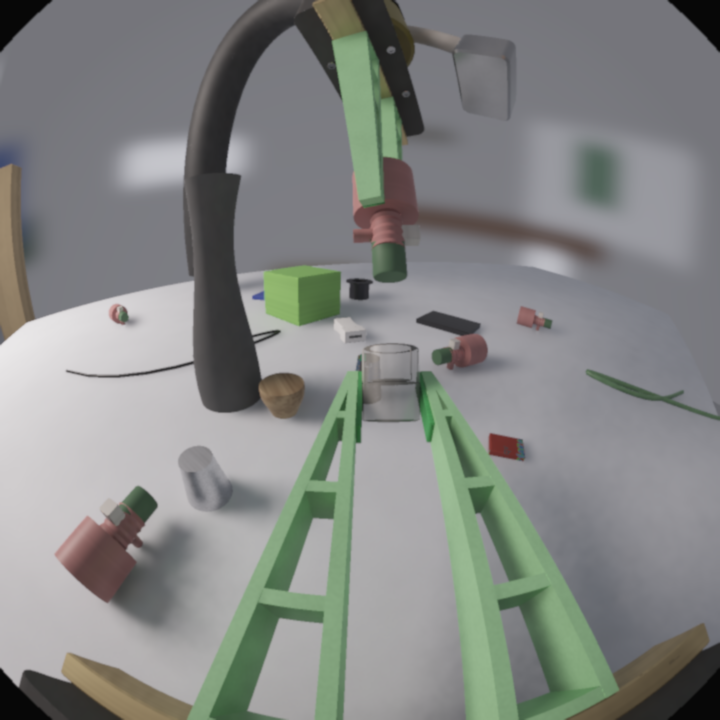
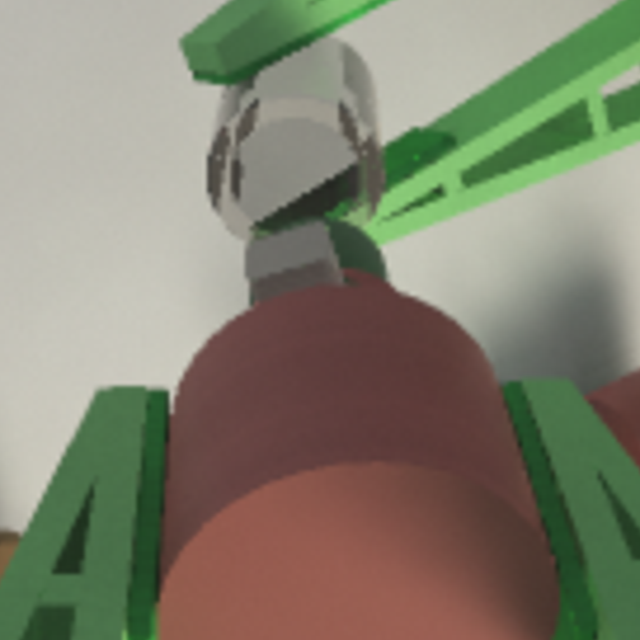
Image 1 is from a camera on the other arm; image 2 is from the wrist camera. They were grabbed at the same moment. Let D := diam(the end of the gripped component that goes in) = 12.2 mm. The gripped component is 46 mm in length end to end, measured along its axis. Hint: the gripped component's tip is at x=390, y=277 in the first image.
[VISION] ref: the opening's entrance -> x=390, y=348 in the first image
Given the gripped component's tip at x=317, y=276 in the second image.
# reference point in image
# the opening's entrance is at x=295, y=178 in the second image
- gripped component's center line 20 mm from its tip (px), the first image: x=387, y=228
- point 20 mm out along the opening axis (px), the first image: x=389, y=293
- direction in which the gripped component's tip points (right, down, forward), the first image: [0.03, 1.00, -0.09]
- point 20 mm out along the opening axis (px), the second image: x=290, y=263
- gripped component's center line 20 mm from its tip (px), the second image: x=333, y=396
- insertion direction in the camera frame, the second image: [0.10, -0.47, 0.88]
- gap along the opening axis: 25 mm
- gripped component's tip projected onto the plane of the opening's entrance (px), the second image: x=319, y=168
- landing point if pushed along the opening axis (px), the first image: x=392, y=347

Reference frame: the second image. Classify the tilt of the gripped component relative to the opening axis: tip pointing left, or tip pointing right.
left

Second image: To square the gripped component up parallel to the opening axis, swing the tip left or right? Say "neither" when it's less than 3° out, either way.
right

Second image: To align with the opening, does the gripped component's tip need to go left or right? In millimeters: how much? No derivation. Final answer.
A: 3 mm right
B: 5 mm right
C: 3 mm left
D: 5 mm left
C

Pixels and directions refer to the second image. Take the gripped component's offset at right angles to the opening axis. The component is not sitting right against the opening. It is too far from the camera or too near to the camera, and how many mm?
Too near to the camera, by 1 mm.

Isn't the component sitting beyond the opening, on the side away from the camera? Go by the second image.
No

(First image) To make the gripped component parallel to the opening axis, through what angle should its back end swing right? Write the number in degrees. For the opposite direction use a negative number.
+1

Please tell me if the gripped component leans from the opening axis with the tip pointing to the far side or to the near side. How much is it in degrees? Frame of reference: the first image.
4° to the far side

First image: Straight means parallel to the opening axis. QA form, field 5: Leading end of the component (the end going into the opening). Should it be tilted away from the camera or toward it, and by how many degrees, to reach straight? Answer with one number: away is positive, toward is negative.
-4°
